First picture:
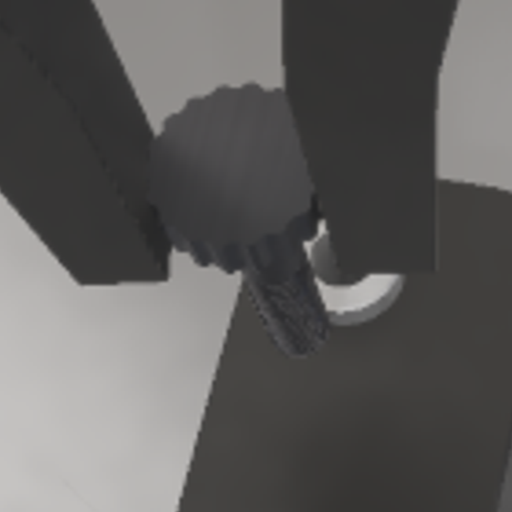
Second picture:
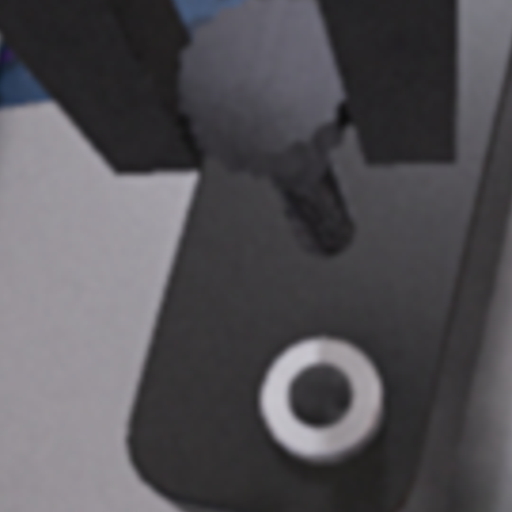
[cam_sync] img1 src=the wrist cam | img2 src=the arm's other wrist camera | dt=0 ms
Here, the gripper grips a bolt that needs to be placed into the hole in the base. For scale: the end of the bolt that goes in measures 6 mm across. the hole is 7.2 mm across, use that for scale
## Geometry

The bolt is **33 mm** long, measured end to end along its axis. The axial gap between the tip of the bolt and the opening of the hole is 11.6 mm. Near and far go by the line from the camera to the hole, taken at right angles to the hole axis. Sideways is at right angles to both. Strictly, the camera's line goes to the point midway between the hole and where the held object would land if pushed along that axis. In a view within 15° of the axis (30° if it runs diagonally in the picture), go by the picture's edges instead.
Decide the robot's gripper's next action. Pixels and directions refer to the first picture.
Move the bolt 6.3 mm right and 12.0 mm farther from the camera. Then push it straight in.
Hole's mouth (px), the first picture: [342, 256]
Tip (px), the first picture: [300, 330]
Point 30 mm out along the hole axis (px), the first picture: [300, 105]
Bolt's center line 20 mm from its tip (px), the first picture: [263, 236]
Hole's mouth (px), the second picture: [319, 395]
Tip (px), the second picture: [326, 231]
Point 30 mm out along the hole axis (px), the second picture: [262, 300]
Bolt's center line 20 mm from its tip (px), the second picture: [291, 142]
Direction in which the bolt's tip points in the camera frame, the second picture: [0.01, 0.28, 0.96]
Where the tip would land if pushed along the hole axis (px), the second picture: [343, 272]
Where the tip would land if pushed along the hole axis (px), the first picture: [317, 375]
